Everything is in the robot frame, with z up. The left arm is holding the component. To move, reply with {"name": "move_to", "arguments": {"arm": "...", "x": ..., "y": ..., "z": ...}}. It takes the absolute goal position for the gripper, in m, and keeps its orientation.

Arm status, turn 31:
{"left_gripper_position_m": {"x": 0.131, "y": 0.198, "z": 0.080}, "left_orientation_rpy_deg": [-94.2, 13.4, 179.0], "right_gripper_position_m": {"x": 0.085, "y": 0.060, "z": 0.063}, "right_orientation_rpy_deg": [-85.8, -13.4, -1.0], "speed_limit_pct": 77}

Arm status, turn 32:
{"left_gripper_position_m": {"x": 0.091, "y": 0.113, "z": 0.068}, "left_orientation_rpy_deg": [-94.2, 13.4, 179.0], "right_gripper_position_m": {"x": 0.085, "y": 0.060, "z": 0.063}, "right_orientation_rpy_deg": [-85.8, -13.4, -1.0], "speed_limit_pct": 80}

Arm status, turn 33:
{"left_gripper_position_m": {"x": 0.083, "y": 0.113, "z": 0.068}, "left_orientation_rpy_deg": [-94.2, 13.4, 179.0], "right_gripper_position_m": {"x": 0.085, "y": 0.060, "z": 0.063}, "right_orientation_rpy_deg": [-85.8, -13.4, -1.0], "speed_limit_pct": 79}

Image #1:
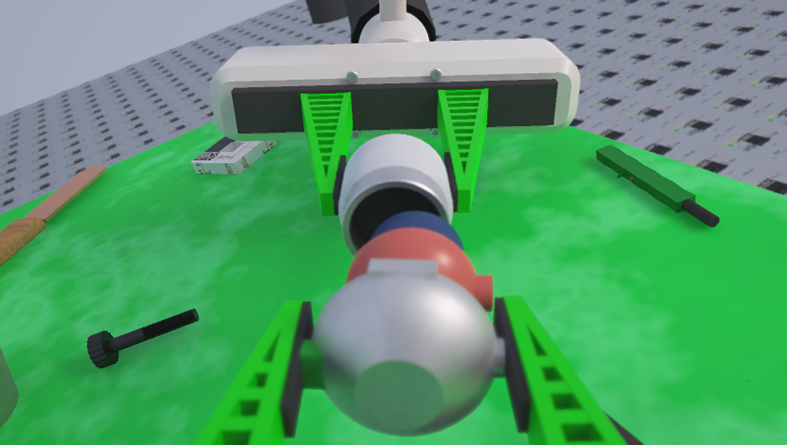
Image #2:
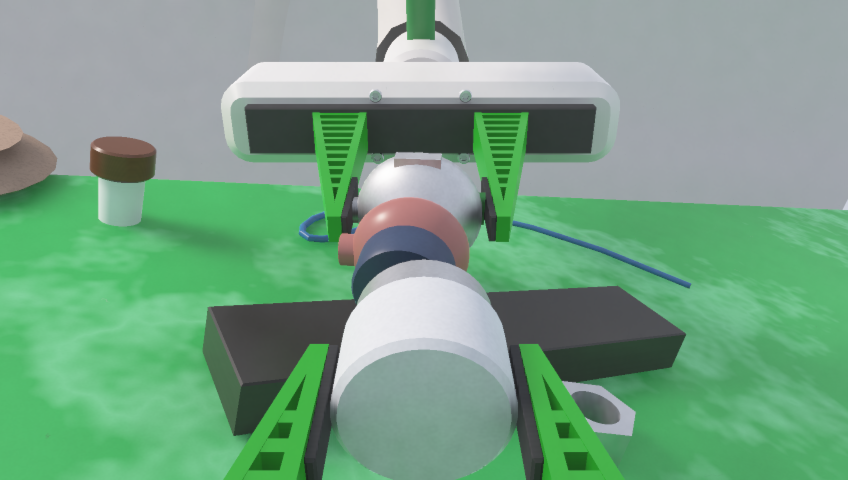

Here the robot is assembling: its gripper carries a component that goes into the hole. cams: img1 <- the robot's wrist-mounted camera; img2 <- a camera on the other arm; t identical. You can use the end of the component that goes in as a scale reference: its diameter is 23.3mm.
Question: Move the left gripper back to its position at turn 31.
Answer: {"name": "move_to", "arguments": {"arm": "left", "x": 0.131, "y": 0.198, "z": 0.080}}
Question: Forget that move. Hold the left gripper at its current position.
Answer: {"name": "move_to", "arguments": {"arm": "left", "x": 0.083, "y": 0.113, "z": 0.068}}
